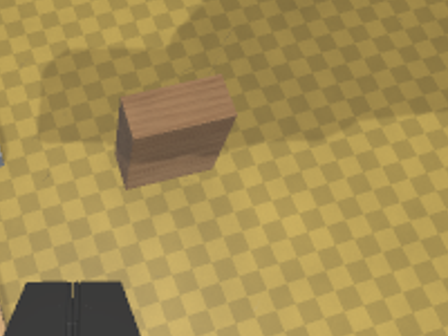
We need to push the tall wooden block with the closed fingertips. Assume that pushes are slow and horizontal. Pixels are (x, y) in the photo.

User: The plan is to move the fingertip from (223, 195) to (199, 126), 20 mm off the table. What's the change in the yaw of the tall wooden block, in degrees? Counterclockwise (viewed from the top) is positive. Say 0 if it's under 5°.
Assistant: 38
